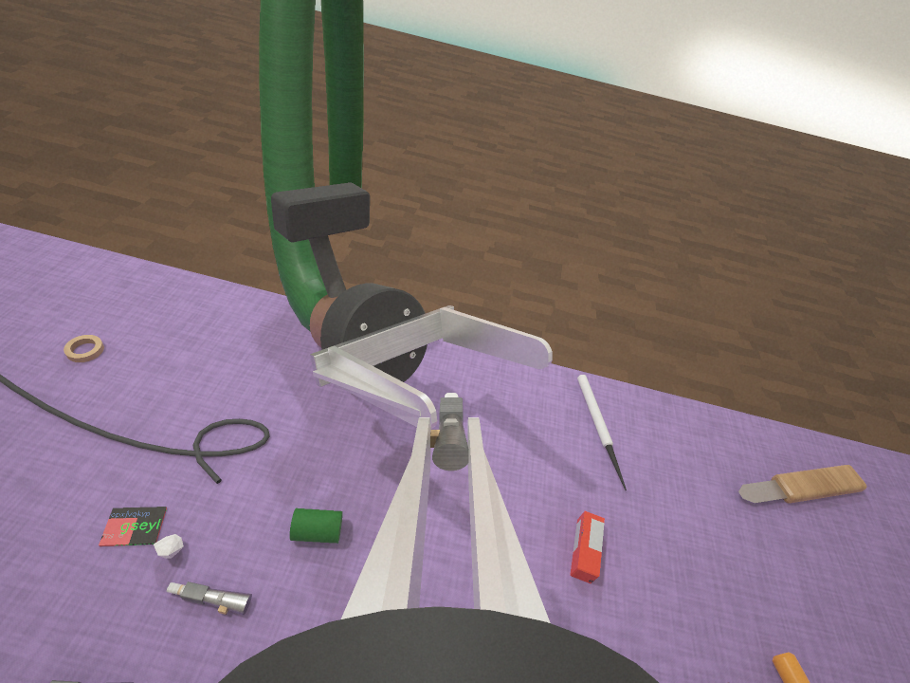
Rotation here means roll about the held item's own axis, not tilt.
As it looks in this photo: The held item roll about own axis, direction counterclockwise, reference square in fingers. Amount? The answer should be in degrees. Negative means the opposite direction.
0
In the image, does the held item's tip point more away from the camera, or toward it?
away
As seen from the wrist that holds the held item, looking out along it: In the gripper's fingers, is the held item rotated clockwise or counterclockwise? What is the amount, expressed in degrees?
0°
